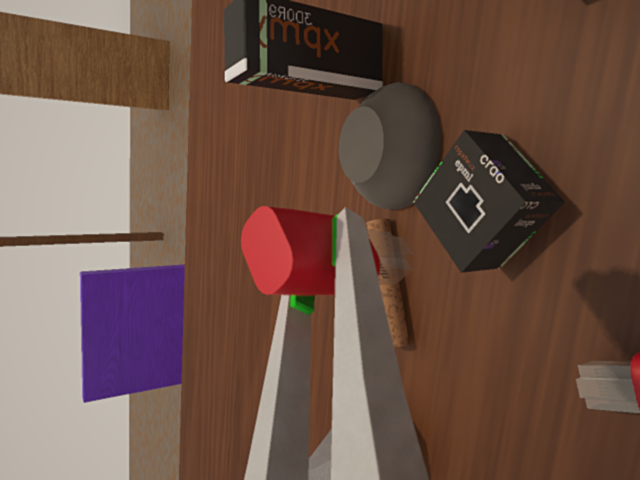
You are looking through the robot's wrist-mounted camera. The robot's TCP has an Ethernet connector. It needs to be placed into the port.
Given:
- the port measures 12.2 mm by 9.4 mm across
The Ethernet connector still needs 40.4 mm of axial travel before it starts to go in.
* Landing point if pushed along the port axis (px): (498, 250)
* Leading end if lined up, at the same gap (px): (362, 208)
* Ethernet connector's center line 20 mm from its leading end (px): (338, 254)
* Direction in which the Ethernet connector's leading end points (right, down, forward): [0.71, 0.07, 0.70]

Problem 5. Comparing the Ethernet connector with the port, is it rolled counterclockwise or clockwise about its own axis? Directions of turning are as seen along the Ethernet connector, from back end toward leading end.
Clockwise

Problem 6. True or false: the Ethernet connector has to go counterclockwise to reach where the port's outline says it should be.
True.
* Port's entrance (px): (464, 207)

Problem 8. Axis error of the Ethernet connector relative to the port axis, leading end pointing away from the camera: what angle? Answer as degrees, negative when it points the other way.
12.9

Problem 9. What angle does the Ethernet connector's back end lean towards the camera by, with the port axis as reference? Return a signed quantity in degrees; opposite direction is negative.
12.9
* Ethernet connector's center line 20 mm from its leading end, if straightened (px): (326, 263)

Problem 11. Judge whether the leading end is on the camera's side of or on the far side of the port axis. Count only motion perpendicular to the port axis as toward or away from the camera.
Camera's side
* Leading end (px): (393, 258)

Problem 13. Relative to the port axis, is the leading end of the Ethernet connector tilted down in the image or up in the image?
Down

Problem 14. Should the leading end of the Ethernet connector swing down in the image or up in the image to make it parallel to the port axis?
Up
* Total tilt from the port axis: 14.2°
